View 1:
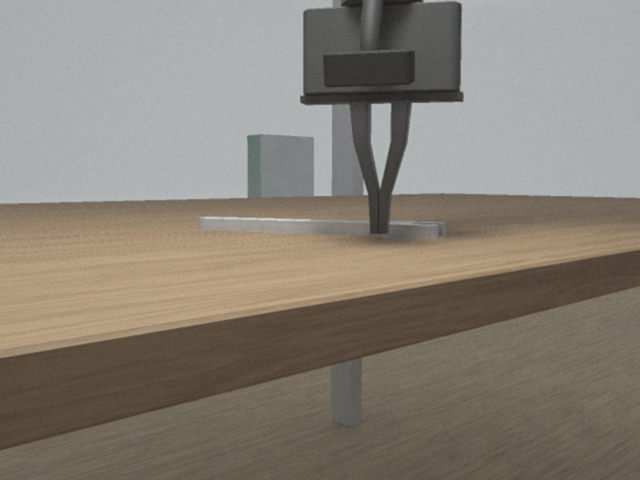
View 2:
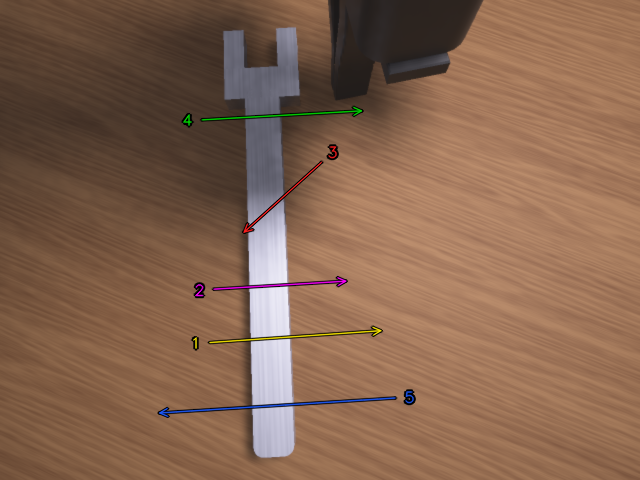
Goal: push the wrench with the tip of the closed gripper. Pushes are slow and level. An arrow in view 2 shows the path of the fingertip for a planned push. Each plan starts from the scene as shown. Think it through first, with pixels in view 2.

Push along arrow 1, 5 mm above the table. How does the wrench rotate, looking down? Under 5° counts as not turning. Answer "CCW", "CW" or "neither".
Center of mass: (266, 203)
Path: (209, 342) to (380, 330)
Looking along the push, its line passes 71 mm right of the center of mass.
Pushing on the right turns it counterclockwise.
Answer: CCW

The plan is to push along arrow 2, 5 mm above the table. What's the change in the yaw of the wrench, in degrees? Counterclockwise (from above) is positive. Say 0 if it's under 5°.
Center of mass: (266, 203)
Path: (213, 289) to (345, 281)
Looking along the push, its line passes 45 mm right of the center of mass.
Pushing on the right turns it counterclockwise.
Answer: 28
